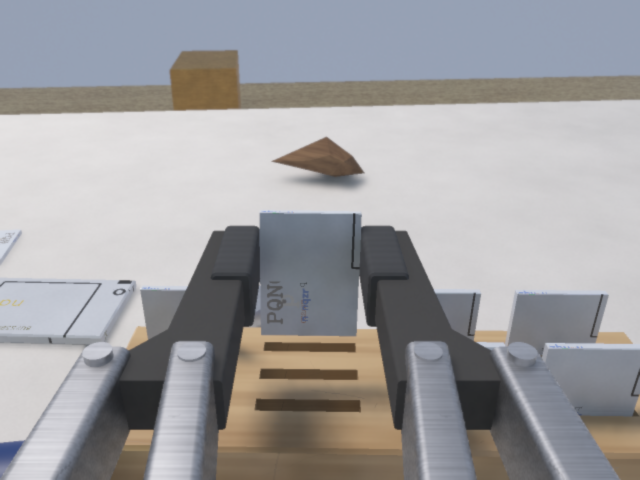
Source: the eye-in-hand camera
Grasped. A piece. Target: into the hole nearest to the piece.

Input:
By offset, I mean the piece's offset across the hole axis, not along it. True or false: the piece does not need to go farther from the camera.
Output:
False

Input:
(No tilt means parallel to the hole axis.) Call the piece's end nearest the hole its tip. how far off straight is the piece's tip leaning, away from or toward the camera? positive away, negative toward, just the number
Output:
-9.3°

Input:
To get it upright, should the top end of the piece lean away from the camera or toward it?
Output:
toward
